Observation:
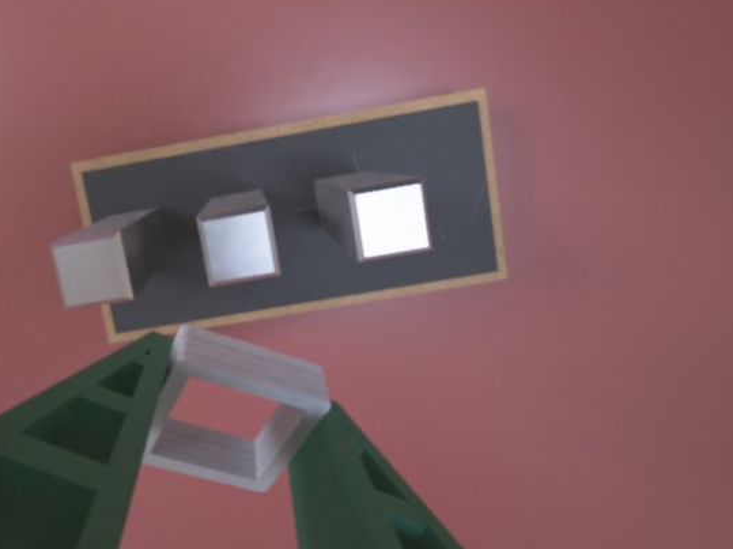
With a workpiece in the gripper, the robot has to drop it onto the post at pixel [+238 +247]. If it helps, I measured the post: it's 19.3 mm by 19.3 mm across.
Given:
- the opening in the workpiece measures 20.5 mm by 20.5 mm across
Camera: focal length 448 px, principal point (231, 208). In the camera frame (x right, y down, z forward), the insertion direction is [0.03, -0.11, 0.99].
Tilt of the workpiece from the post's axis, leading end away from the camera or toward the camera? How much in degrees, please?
21.4° toward
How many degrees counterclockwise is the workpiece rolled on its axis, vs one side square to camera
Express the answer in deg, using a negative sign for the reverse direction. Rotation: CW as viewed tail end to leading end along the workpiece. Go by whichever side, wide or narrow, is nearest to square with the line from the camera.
-22.0
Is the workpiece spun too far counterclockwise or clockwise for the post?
Clockwise
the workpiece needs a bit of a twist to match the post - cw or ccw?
ccw
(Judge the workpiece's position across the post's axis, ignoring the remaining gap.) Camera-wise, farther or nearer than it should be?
Farther
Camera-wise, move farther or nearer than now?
Nearer
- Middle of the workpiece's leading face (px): (226, 393)
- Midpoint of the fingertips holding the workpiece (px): (231, 399)
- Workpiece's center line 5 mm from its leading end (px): (226, 417)
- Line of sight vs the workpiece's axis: 50.2°
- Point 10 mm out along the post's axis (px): (238, 255)
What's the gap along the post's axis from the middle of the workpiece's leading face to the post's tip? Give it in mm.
Unclear from nearly end-on: roughly 31 to 43 mm. A look from the side would help.
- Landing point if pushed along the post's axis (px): (231, 320)
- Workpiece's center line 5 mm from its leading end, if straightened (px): (225, 408)
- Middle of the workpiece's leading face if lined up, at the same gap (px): (236, 288)
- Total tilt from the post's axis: 21.6°
